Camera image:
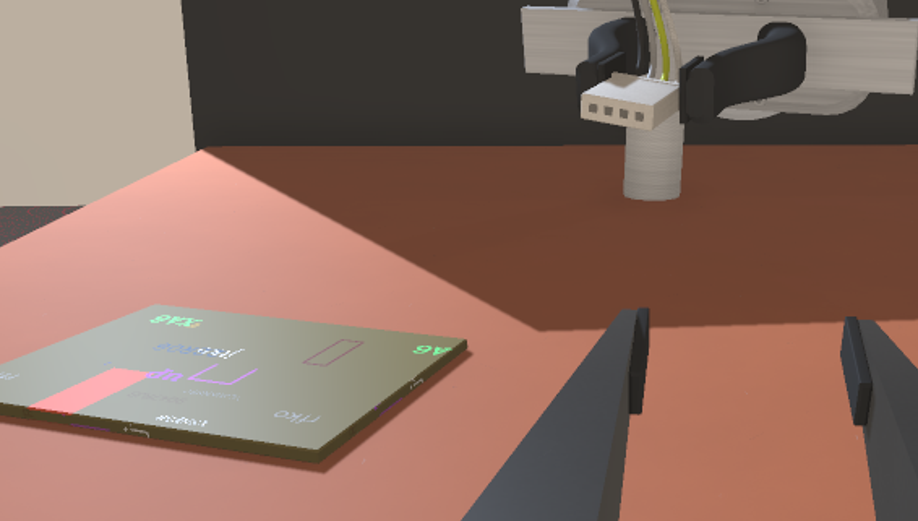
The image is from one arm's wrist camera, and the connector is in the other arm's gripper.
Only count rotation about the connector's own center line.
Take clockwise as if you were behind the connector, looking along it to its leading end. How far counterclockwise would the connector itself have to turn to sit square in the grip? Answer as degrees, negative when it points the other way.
-6
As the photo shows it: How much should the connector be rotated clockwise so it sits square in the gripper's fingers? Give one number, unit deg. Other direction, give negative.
-6
